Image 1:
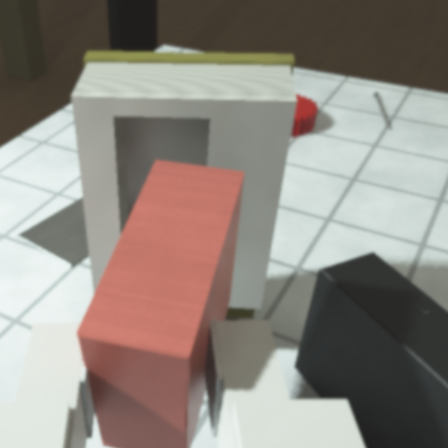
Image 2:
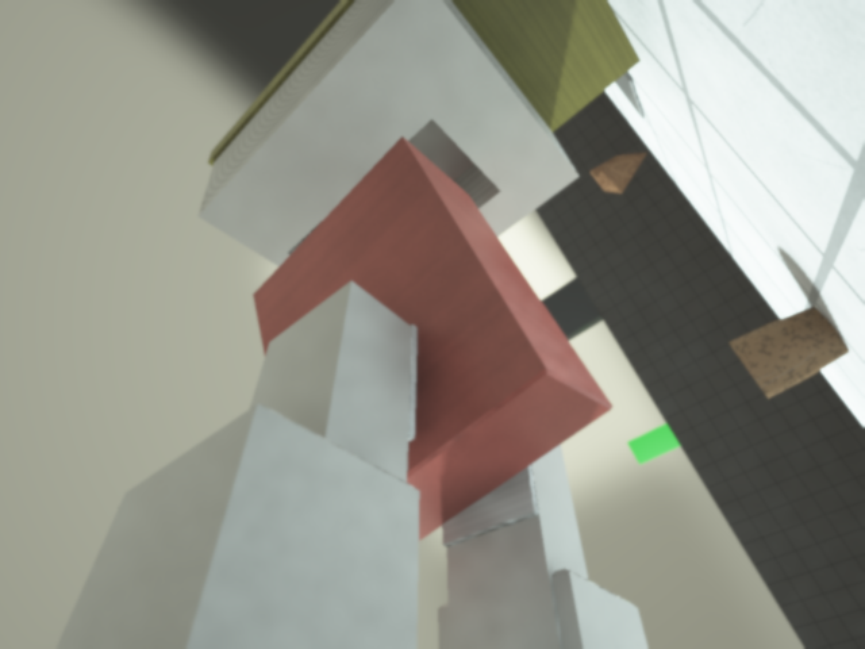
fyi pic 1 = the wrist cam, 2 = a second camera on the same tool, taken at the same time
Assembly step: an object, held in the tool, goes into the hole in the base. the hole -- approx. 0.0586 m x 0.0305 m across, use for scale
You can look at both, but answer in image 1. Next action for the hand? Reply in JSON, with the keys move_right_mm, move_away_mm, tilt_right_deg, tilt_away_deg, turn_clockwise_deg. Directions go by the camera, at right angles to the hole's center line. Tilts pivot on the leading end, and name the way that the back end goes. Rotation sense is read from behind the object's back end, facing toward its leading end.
{"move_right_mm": -13.4, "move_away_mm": 1.4, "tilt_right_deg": 10, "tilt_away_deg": -8, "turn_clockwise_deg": 0}

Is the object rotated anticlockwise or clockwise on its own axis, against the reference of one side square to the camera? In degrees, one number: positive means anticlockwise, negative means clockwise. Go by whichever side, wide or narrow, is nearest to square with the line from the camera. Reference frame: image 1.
+13
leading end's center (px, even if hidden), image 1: (197, 236)
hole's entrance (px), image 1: (161, 199)
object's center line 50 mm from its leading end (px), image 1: (155, 359)
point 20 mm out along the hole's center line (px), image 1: (155, 232)
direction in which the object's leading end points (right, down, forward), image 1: [0.28, -0.77, 0.57]
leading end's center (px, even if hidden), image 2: (360, 243)
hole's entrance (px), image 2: (392, 222)
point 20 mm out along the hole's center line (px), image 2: (398, 266)
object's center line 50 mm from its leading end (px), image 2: (427, 404)
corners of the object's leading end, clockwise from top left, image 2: (401, 137), (465, 194), (329, 323), (255, 292)
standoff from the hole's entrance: 22 mm
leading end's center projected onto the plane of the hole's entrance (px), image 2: (357, 195)
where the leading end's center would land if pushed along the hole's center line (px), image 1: (199, 200)

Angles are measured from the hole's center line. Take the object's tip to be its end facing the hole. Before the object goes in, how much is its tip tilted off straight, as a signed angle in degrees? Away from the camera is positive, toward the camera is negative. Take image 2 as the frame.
-3°

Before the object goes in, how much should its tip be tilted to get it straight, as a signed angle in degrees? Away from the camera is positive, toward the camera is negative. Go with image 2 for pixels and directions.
+3°

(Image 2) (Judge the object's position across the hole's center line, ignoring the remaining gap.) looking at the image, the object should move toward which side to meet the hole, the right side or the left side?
the right side

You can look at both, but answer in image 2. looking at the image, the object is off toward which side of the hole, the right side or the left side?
the left side
